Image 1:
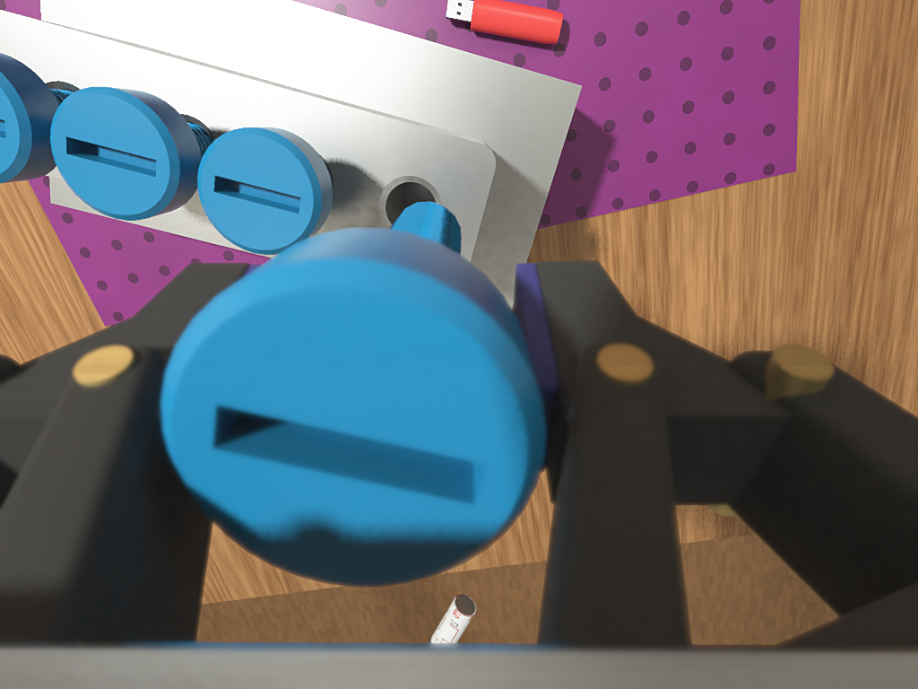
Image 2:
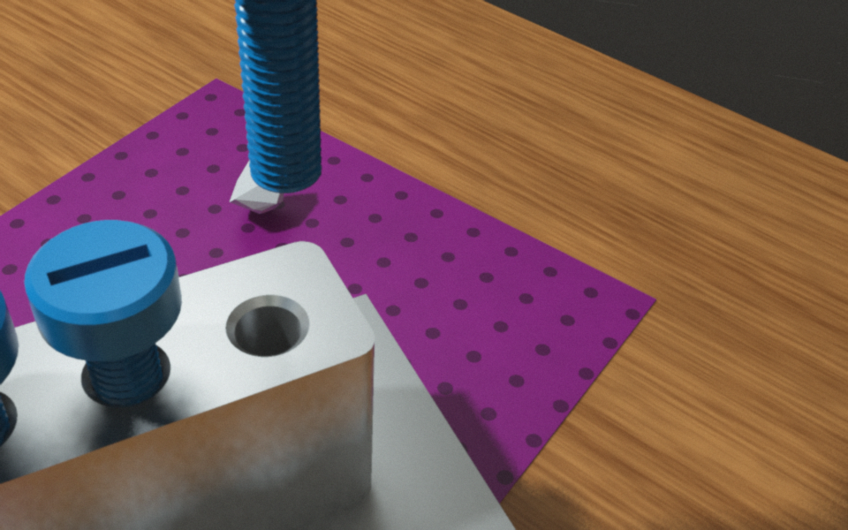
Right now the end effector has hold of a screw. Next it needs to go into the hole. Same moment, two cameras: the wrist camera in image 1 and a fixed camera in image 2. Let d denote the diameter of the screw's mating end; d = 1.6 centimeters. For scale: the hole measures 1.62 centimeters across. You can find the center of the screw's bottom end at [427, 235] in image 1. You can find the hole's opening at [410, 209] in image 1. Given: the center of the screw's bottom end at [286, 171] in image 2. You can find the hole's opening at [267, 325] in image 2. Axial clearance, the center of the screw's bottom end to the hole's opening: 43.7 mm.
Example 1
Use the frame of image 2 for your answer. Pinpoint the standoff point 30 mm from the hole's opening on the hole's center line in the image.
[259, 235]
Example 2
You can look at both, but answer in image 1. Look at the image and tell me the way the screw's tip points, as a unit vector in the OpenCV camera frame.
[0.01, -0.39, 0.92]
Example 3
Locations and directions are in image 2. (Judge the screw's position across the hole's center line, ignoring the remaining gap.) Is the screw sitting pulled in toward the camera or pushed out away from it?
Pushed out away from the camera, 5.1 mm.
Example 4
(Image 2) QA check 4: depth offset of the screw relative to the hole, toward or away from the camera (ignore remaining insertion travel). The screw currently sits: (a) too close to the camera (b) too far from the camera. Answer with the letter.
b
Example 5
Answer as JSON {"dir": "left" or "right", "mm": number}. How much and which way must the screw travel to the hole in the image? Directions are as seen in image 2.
{"dir": "left", "mm": 6.7}
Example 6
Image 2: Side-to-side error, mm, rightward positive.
6.7 mm
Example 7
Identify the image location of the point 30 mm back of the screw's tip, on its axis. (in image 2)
[279, 54]
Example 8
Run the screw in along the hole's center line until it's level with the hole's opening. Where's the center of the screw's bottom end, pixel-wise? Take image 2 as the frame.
[294, 307]
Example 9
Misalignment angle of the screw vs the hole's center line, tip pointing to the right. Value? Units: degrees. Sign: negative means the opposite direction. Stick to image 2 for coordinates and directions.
0.0
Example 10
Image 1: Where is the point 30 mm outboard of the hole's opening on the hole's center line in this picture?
[399, 227]
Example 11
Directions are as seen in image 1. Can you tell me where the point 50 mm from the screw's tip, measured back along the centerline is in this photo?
[403, 303]
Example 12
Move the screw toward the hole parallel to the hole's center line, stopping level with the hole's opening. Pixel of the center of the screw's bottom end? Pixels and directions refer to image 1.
[437, 207]
